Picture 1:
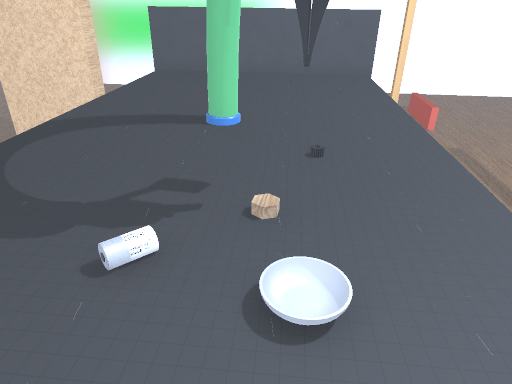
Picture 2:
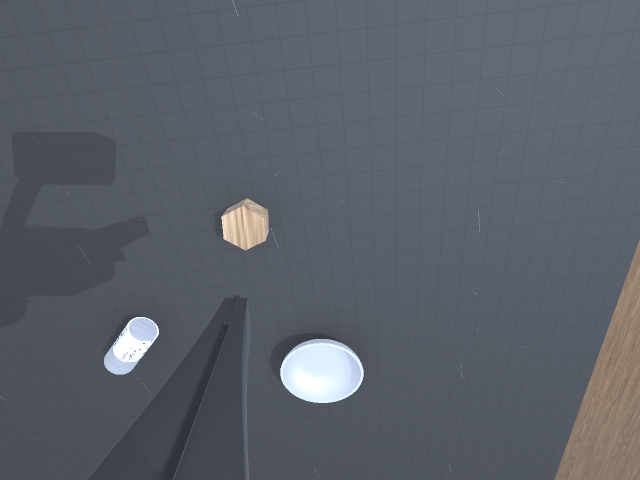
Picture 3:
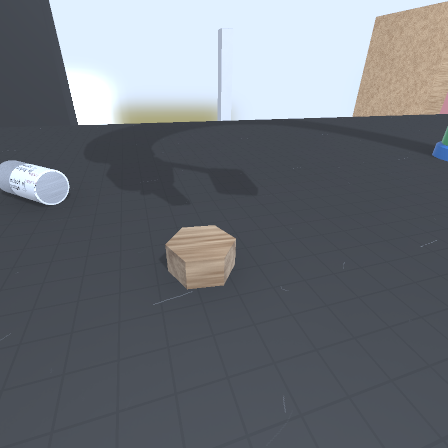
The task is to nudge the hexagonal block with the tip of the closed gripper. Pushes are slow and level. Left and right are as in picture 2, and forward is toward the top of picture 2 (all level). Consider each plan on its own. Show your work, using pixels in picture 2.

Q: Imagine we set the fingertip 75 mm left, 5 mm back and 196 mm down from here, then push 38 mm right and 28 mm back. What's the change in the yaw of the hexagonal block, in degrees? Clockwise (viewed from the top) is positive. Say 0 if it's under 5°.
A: Center of mass: (246, 224)
Path: (205, 174) to (252, 204)
Looking along the push, its line passes 19 mm left of the center of mass.
Pushing on the left turns it clockwise.
Answer: 29

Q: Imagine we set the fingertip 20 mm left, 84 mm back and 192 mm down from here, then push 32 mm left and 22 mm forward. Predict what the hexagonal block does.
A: Center of mass: (246, 224)
Path: (273, 254) to (237, 234)
Looking along the push, its line passes 13 mm left of the center of mass.
Pushing on the left turns it clockwise.
Answer: It slides, and turns clockwise by about 35° (seen from above).

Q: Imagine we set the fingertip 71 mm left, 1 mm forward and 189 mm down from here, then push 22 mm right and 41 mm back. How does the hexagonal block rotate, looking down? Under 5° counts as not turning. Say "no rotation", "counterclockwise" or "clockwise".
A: Center of mass: (246, 224)
Path: (206, 169) to (237, 214)
The line of the push goes through the center of mass.
That leaves almost no lever to turn it.
Answer: no rotation
